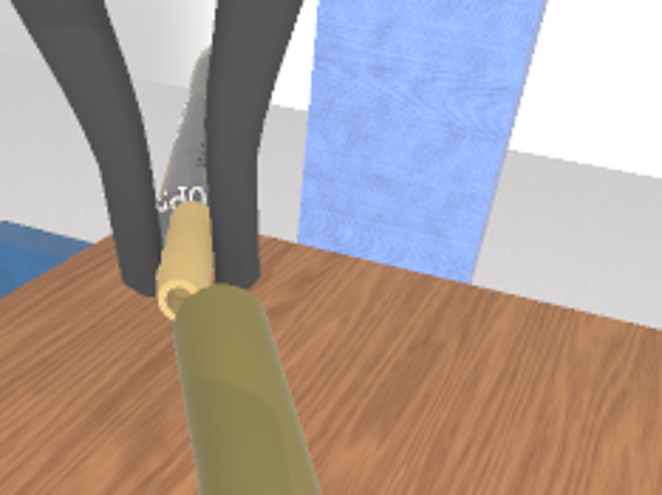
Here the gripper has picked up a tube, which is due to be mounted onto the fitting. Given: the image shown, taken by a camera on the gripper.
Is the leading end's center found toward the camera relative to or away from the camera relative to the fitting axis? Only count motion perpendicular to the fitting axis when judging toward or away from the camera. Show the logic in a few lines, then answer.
Leading end at [220, 329], fitting at [180, 301]
Gap along the axis ≈ 9.0 mm
Pushed straight on, it lands at [224, 294]
Its miss has a component of 16.1 px toward the camera
Scale that way ≈ 7.02 px/mm
Offset = 16.1 / 7.02 = 2.3 mm
Final answer: Toward

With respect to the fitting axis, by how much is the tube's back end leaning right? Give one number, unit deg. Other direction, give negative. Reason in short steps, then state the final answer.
Leading end at [220, 329]
20 mm back along its center line: [245, 433]
If it were straight, that would be at [209, 424]
The difference has a component of 36.9 px right
At about 9.01 px/mm, that's 36.9 / 9.01 = 4.1 mm
Its back end leans asin(4.1 / 20) = 12° that way, so its leading end points left
Final answer: 12

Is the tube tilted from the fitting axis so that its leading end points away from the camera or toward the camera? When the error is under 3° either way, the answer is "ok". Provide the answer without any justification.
ok

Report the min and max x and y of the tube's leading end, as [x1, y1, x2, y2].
[172, 283, 267, 370]

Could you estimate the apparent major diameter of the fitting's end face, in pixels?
46

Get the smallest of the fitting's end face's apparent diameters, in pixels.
41

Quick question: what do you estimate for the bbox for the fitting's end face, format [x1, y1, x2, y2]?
[157, 279, 202, 322]

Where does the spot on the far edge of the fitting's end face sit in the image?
[177, 321]
